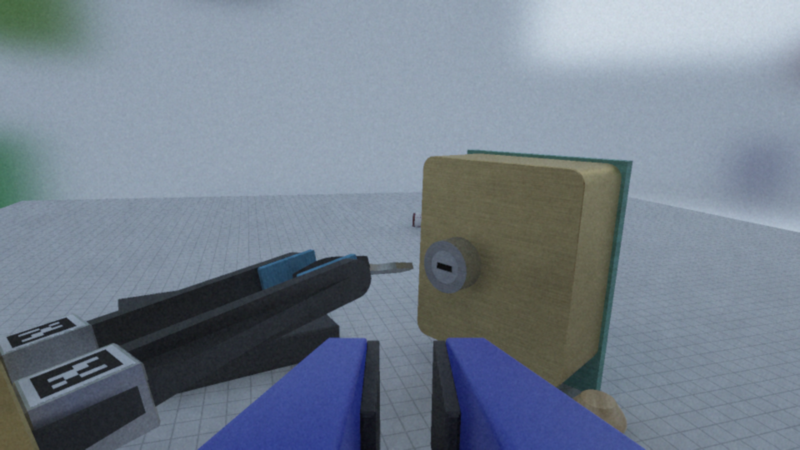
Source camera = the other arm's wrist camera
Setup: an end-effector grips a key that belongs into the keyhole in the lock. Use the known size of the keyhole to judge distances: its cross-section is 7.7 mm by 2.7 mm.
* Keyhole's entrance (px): [444, 267]
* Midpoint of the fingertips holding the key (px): [335, 267]
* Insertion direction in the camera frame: [0.70, -0.15, 0.70]
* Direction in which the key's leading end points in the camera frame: [0.70, 0.02, 0.72]
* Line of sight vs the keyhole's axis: 41°
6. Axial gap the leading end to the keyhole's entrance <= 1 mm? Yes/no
No
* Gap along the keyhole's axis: 20.1 mm
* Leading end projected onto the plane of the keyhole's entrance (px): [444, 256]
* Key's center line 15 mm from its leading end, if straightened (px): [381, 275]
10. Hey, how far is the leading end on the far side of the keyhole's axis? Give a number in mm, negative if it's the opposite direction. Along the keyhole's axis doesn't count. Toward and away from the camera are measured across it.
-2.0
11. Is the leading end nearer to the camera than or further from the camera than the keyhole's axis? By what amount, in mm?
Nearer, 2.0 mm
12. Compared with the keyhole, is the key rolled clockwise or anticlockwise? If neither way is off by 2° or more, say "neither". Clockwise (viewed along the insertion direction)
Anticlockwise
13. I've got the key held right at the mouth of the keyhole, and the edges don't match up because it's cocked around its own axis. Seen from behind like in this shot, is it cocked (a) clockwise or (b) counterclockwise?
b
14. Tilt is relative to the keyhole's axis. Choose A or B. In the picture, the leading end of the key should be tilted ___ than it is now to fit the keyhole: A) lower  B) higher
B
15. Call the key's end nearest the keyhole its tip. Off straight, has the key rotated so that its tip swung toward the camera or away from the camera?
Away from the camera
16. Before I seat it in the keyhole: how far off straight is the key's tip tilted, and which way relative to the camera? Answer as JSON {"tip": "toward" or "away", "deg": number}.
{"tip": "away", "deg": 4}
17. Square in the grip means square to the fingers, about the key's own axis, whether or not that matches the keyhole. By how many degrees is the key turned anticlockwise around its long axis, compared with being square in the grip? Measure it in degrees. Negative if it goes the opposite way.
23
